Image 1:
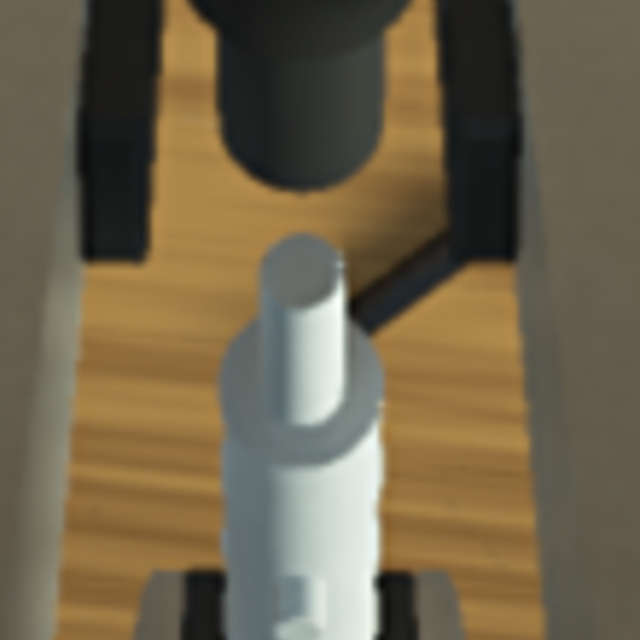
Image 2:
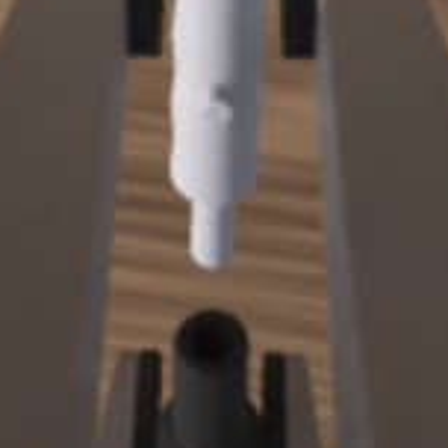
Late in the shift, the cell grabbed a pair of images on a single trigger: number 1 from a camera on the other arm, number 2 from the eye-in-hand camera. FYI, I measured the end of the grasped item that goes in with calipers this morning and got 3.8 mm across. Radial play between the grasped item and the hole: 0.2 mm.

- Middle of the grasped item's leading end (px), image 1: x=301, y=271
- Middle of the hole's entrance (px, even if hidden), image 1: x=300, y=121
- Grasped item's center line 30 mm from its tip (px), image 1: x=299, y=600
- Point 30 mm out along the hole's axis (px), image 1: x=303, y=485
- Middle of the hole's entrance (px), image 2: x=211, y=341
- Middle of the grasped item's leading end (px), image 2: x=213, y=250
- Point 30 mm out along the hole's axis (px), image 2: x=216, y=82
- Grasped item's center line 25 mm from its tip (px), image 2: x=219, y=24
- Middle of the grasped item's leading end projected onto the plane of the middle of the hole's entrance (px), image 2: x=211, y=342
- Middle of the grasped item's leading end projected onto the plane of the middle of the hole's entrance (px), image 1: x=300, y=123
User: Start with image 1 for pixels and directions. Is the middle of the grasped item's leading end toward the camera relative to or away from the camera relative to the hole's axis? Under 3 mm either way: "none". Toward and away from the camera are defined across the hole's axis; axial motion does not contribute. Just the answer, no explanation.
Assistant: none
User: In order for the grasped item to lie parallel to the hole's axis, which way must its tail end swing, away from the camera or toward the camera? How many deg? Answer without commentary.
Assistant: Toward, 0.1°
